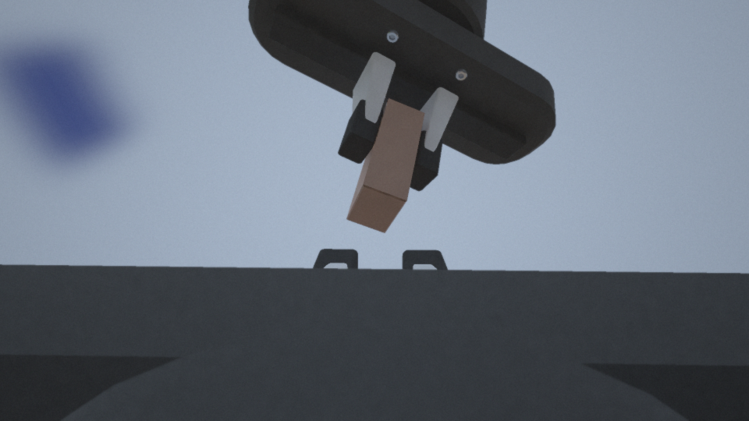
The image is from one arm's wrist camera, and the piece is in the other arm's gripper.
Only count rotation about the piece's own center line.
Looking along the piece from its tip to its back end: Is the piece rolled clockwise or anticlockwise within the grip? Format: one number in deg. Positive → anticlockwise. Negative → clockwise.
+7.4
